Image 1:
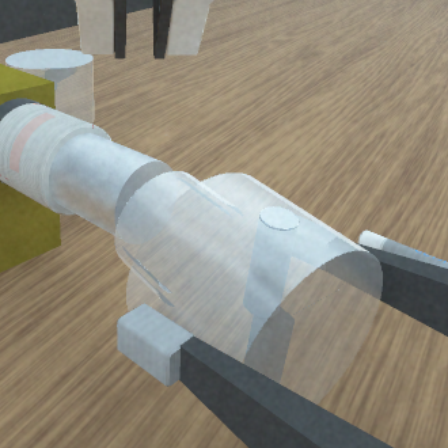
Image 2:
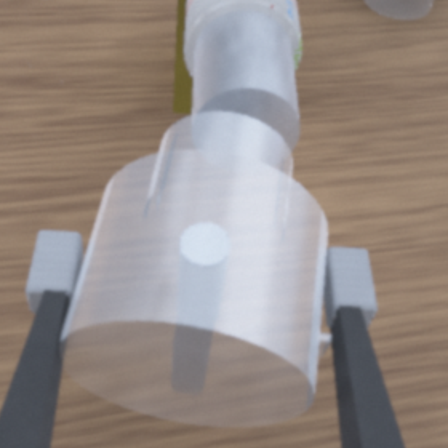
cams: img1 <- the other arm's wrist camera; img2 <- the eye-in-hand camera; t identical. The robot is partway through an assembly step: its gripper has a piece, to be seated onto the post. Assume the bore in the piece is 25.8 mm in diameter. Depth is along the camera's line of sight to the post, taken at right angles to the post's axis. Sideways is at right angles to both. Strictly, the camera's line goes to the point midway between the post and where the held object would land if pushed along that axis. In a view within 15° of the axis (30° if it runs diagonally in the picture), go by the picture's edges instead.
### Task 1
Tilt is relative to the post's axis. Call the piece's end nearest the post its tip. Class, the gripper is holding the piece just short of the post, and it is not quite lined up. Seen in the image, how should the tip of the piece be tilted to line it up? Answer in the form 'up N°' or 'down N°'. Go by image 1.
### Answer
down 11°
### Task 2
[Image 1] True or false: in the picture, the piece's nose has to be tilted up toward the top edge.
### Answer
False
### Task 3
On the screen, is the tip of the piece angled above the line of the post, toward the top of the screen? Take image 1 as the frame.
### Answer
Yes
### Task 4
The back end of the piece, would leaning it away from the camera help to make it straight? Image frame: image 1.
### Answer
Yes
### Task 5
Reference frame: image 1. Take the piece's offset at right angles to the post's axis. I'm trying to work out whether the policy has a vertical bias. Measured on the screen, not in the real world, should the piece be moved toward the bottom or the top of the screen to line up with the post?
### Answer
Top
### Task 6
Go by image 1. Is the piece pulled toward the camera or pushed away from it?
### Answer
pulled
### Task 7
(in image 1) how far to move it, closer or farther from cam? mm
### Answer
farther, 4 mm
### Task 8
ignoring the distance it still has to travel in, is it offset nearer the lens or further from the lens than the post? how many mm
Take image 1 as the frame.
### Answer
nearer the lens, 4 mm
